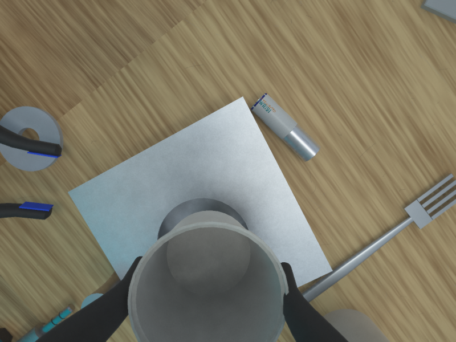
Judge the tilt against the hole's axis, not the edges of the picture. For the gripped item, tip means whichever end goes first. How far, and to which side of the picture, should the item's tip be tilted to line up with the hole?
4° to the right
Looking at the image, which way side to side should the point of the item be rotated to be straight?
Right
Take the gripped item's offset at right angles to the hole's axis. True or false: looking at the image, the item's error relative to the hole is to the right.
True
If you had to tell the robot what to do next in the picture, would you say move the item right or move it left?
I'd say move it left.
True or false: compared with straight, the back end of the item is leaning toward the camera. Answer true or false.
true
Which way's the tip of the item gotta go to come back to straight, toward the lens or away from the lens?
Toward
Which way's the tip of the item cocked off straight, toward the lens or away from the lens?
Away
